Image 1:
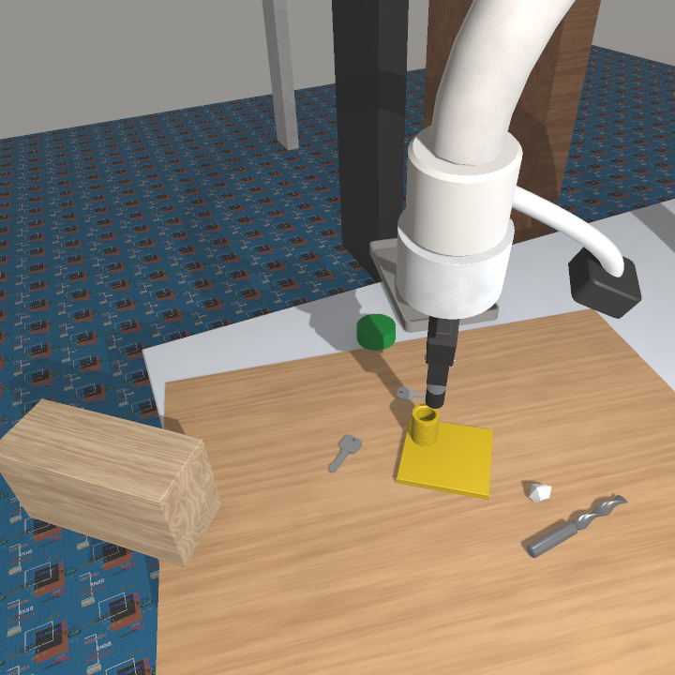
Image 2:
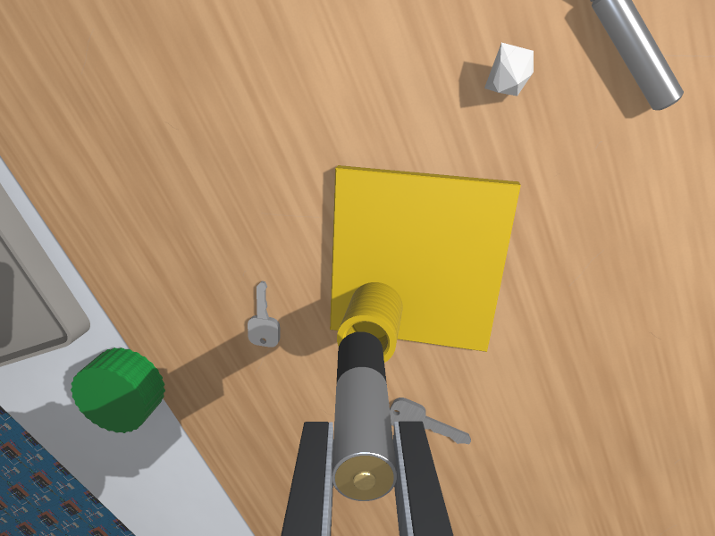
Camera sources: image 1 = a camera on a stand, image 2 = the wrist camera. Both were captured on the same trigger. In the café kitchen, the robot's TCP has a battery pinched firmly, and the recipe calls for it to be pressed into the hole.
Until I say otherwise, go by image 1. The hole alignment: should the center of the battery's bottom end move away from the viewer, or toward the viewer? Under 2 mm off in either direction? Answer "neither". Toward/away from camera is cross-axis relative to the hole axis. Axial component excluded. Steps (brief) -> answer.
Image 1: tip at (434, 401), hole at (425, 413)
Image 2: tip at (360, 350), hole at (366, 341)
Let g be the gap along the axis, d the offset away from image 1's camera, and s the offset to the right in image 1
s ≈ 7.6 mm
In image 1 it looks 12.5 mm out along the axis: 0.69 g + 0.72 d - 0.01 s = 12.5
In image 2 it looks -1.2 mm across the axis (right is positive): -0.97 d - 0.25 s = -1.2
Solving: g = 19.0 mm, d = -0.7 mm
Answer: neither
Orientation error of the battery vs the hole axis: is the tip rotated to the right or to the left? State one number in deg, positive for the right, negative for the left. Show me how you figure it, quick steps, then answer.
Tip at (434, 401)
20 mm back along its center line: (436, 389)
If it were straight, that would be at (435, 386)
The difference has a component of 0.4 px to the right
At about 1.06 px/mm, that's 0.4 / 1.06 = 0.4 mm
Its tail end leans asin(0.4 / 20) = 1° that way, so its tip points to the left
Answer: -1
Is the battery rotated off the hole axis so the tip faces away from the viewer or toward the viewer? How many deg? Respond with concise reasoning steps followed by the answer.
Tip at (434, 401)
20 mm back along its center line: (436, 389)
If it were straight, that would be at (435, 386)
The difference has a component of 2.7 px toward the viewer
At about 0.72 px/mm, that's 2.7 / 0.72 = 3.8 mm
Its tail end leans asin(3.8 / 20) = 11° that way, so its tip points away from the viewer
Answer: 11° away
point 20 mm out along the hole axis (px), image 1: (426, 399)
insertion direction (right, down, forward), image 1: [0.04, 0.78, 0.62]
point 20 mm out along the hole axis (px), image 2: (358, 367)
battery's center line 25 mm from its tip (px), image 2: (361, 388)
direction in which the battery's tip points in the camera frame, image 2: [-0.01, -0.38, 0.92]
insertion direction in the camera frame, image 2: [0.18, -0.40, 0.90]
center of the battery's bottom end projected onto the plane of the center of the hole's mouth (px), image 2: (367, 327)
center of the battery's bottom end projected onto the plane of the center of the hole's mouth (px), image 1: (433, 414)
